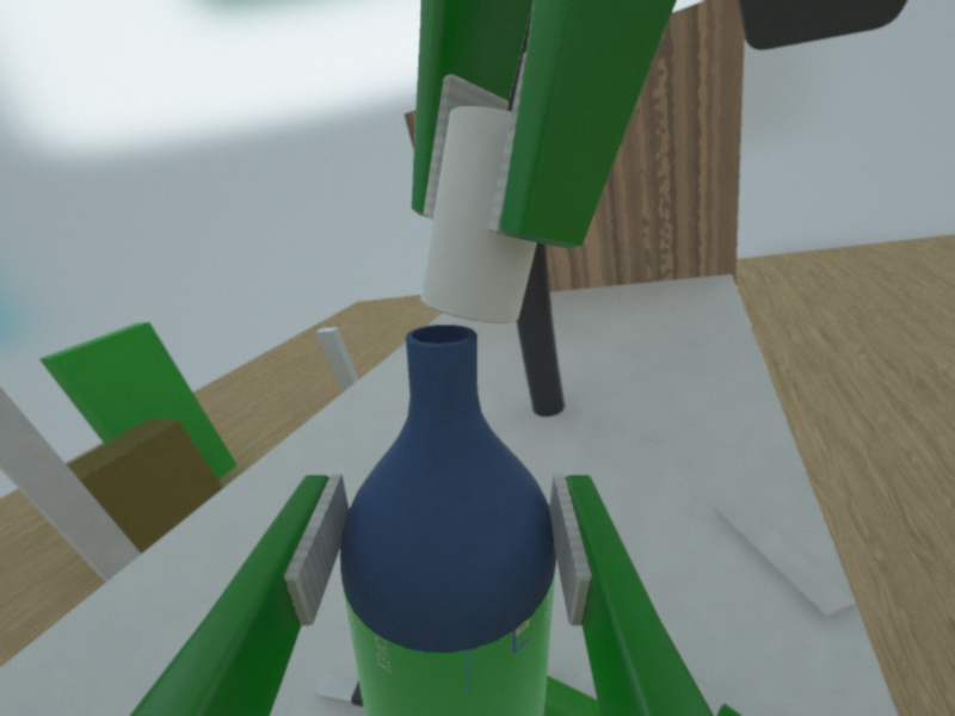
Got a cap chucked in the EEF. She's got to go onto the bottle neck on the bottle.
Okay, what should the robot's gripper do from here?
Swing the cap's back end 12 degrees left, pivoting on its leading end. Move the cap 5.3 mm left and 2.7 mm toward the camera. Then push it straight on.
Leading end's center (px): (469, 308)
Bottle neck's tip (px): (441, 333)
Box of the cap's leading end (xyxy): [420, 295, 517, 323]
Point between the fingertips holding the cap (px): (485, 230)
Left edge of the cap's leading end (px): (420, 299)
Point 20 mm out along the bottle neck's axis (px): (436, 218)
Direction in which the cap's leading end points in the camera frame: [-0.20, 0.93, 0.31]
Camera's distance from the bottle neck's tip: 7.3 cm
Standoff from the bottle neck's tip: 4.0 mm
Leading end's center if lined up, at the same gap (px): (440, 312)
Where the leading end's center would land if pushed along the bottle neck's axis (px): (469, 328)
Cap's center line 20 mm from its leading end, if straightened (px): (467, 193)
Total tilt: 12 degrees
